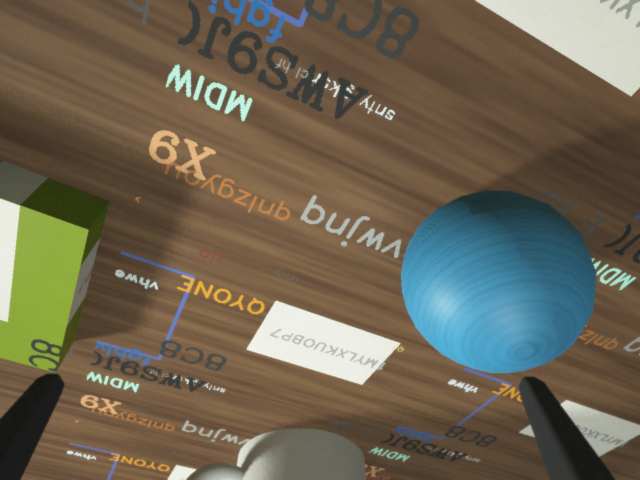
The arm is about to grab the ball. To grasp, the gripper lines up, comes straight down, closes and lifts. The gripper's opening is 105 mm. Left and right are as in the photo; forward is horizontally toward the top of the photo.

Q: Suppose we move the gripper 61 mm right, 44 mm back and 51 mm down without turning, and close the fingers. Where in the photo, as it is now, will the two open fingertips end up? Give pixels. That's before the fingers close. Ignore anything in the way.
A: (325, 335) and (600, 337)

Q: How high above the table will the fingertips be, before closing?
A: 32 mm

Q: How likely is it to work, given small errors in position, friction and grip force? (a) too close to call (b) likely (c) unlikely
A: c
